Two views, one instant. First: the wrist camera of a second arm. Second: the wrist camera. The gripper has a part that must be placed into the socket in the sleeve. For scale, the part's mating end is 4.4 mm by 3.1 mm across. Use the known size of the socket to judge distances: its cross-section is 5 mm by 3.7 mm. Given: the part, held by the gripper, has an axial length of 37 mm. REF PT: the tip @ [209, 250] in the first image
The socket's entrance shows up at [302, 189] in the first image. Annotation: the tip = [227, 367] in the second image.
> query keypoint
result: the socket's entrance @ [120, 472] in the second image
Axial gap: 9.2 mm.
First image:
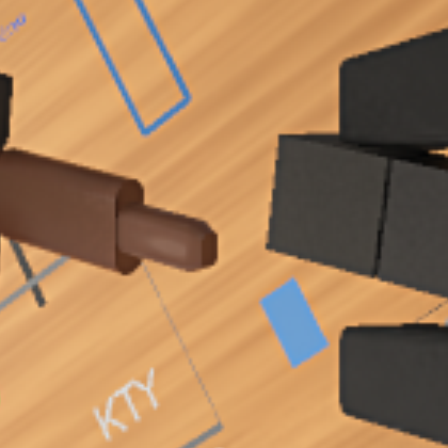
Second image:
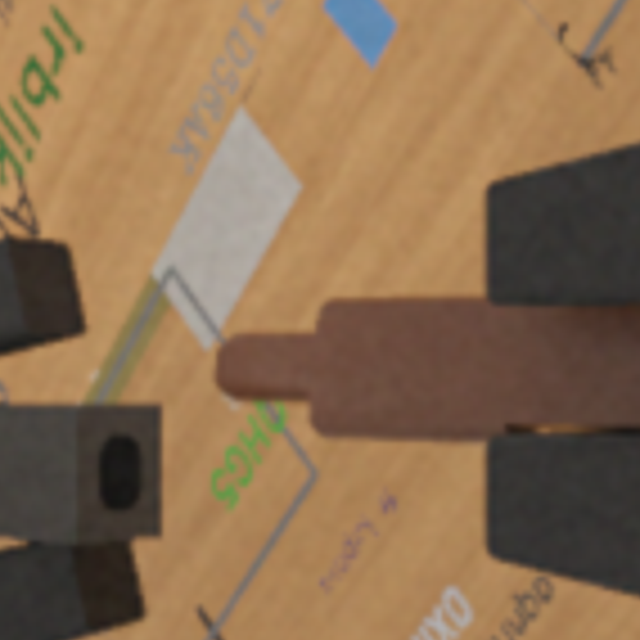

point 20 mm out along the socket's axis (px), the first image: [118, 146]
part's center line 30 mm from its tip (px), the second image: [615, 370]
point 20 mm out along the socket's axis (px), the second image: [348, 482]
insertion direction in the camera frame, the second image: [-0.76, 0.00, 0.65]
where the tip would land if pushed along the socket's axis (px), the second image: [127, 367]
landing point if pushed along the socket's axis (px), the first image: [297, 274]
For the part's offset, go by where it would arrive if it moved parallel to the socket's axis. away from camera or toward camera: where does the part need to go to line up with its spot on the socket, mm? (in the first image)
toward camera, 2 mm
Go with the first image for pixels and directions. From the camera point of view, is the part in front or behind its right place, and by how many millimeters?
Behind, 2 mm
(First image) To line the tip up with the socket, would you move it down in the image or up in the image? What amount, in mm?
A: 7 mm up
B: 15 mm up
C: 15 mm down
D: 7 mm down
A
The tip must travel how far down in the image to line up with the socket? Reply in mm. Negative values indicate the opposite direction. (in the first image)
-7
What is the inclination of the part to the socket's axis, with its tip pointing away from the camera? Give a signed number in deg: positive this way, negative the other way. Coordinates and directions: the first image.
1
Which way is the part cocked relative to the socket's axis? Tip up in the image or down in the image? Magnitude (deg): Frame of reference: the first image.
0 degrees
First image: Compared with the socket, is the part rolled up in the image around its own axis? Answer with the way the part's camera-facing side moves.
no
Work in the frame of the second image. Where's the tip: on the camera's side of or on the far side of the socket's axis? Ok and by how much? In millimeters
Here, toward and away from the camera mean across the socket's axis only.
0 mm
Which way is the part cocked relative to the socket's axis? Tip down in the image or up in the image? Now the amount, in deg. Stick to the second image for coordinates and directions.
0 degrees
